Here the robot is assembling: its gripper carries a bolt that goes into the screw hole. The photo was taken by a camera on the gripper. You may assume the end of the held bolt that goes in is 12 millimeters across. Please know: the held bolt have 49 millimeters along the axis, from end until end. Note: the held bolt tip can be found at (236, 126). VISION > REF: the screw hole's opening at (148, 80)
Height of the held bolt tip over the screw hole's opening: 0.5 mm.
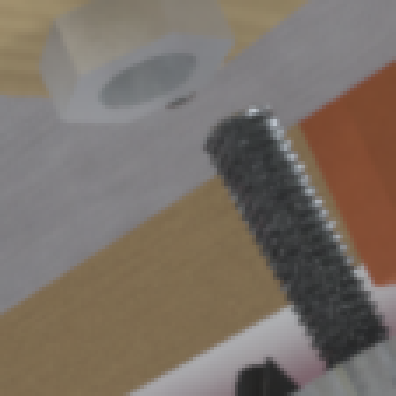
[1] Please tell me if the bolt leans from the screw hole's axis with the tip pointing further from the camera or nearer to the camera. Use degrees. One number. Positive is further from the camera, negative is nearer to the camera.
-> 2

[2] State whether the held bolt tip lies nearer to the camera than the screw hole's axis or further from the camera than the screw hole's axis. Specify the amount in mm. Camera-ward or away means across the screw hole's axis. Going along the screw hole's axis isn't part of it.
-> further, 28 mm

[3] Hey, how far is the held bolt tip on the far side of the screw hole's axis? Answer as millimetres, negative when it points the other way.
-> 28

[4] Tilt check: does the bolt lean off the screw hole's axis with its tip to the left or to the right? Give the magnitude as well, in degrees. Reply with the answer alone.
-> left, 4°

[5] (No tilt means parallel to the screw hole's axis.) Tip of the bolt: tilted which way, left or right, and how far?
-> 4° to the left

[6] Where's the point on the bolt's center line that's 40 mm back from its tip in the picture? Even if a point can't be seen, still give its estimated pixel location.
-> (366, 365)

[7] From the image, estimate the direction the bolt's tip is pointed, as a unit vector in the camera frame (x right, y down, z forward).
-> [-0.48, -0.88, 0.05]

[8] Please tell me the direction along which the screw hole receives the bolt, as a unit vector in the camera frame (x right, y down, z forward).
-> [-0.42, -0.91, 0.02]

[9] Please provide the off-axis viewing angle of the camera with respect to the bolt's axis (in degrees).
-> 71°

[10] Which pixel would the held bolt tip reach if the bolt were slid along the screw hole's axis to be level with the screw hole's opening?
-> (235, 122)
